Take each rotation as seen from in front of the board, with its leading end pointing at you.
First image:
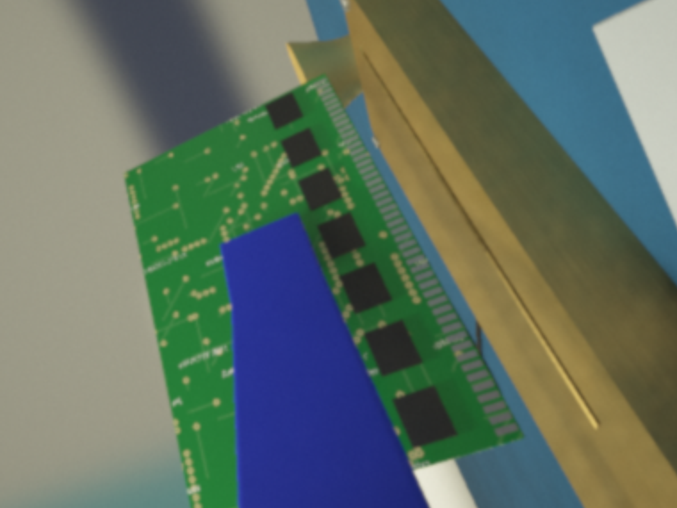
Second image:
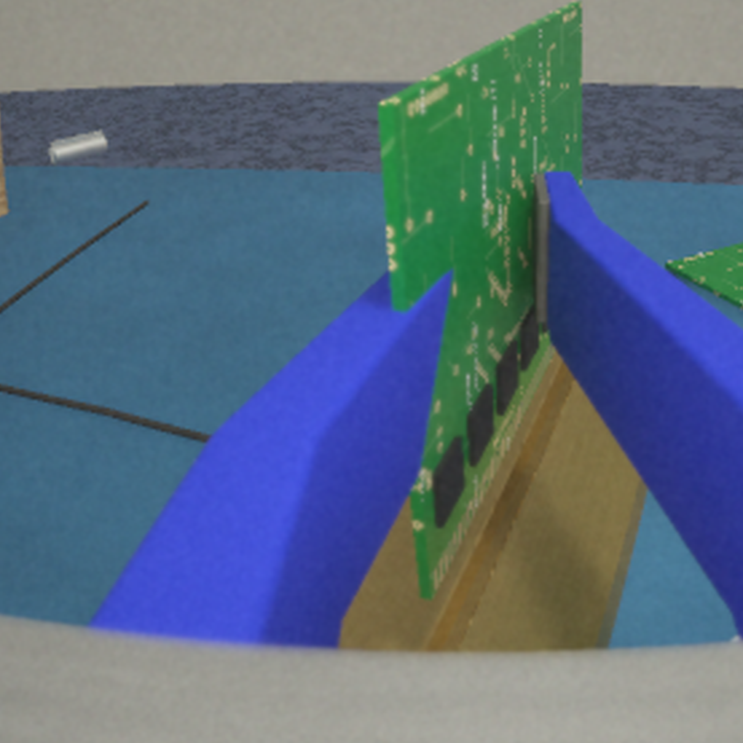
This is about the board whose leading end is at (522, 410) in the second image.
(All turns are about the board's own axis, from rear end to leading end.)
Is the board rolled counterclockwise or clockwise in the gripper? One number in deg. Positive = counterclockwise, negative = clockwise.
+17
